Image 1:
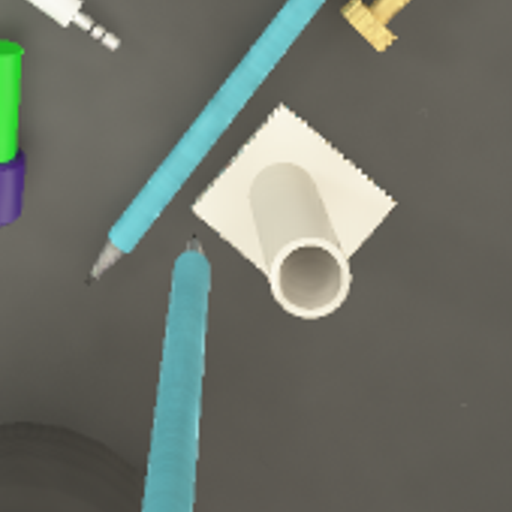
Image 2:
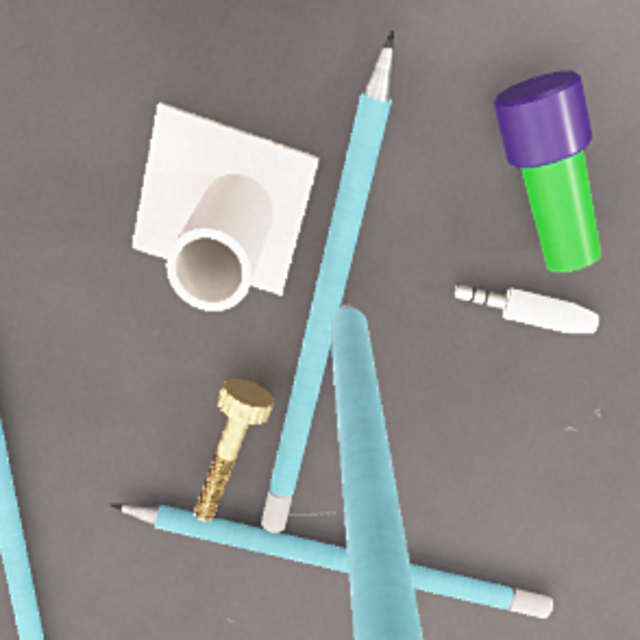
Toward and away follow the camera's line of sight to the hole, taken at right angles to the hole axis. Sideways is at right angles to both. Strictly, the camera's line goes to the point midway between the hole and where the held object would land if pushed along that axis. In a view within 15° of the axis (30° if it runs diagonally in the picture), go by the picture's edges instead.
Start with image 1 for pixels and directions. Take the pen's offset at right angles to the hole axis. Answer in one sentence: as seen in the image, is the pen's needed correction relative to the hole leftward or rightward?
Its needed correction is rightward.

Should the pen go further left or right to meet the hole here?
right

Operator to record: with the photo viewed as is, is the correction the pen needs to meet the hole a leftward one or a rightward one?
Rightward

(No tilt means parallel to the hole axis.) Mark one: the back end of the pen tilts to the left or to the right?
left

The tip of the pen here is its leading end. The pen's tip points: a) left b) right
b

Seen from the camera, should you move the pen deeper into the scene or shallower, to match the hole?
Deeper

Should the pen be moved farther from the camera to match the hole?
Yes
